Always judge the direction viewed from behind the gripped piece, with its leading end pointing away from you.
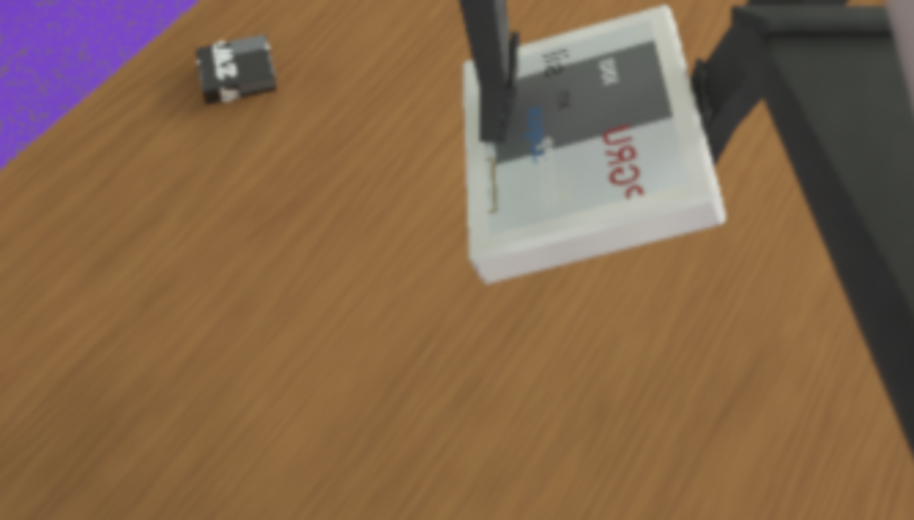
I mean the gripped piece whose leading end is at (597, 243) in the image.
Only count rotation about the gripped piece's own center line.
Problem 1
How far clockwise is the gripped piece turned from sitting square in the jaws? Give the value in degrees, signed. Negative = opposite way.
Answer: 27

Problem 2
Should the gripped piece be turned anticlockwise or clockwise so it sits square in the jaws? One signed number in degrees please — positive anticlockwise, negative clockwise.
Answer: 27
